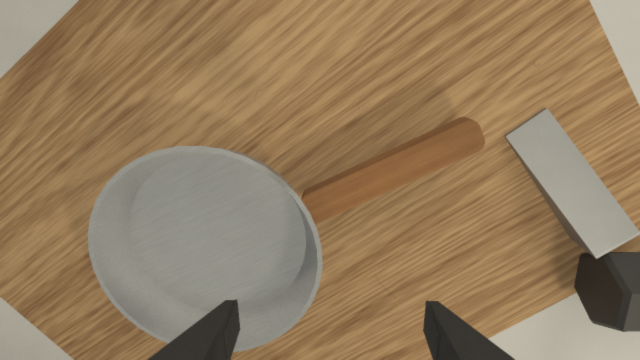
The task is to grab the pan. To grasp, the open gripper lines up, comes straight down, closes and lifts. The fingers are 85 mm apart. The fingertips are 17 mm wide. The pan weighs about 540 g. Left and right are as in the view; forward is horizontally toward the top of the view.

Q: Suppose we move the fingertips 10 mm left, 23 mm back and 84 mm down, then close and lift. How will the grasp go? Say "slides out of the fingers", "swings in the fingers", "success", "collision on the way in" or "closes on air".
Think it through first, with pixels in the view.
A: Open fingertips: (255, 261) and (378, 261)
Their height above the table: 39 mm
Way in: clear.
Between the pads: nothing. They close 4 mm short of it.
Answer: closes on air

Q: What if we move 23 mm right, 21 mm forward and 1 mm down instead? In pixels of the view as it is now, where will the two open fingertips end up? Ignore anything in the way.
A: (288, 274) and (481, 275)

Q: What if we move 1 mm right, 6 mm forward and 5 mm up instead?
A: (238, 311) and (431, 312)

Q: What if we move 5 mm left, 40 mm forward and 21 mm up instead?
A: (204, 262) and (434, 263)

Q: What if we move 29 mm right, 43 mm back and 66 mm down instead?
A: (309, 302) and (438, 303)

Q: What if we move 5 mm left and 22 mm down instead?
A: (239, 285) and (404, 286)
